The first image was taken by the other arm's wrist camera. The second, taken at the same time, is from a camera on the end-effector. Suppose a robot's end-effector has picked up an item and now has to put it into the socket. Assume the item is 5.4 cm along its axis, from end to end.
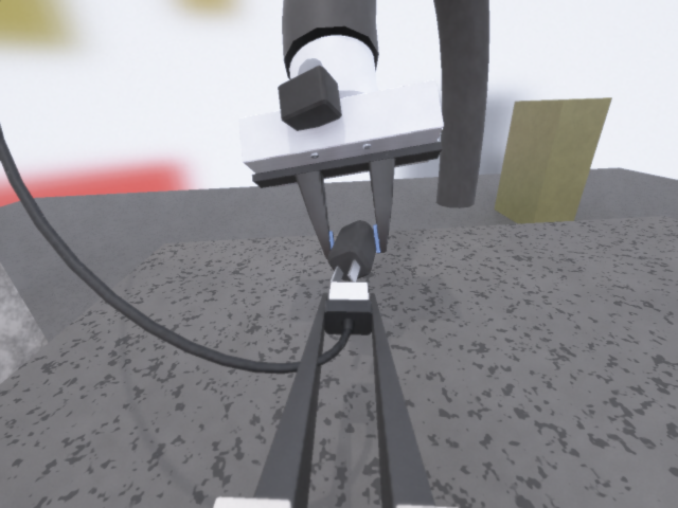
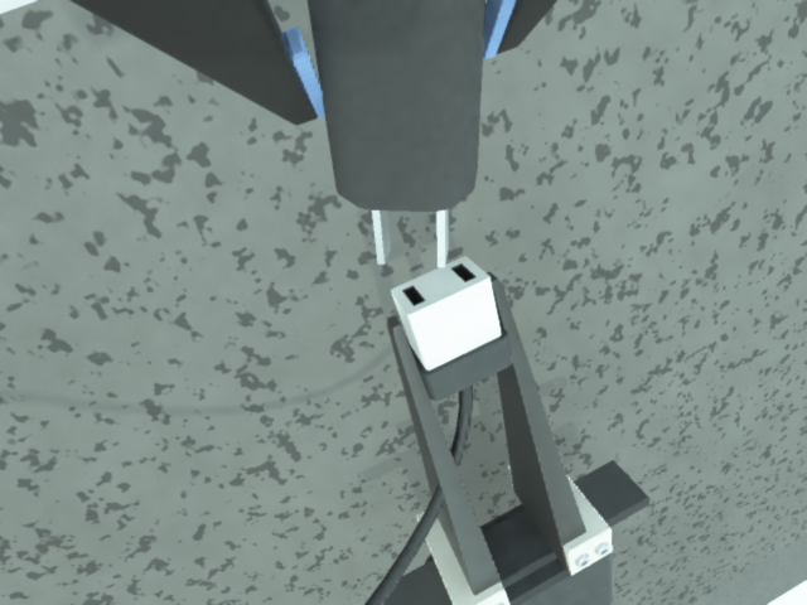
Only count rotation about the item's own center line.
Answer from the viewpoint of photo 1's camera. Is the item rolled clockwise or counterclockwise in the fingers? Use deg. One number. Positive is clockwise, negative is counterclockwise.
-22

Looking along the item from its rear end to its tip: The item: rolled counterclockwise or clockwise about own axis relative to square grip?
Clockwise

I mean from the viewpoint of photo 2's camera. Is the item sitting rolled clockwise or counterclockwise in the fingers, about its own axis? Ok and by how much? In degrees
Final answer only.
22° clockwise

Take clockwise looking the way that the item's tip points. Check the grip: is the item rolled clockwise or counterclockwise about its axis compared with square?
Clockwise
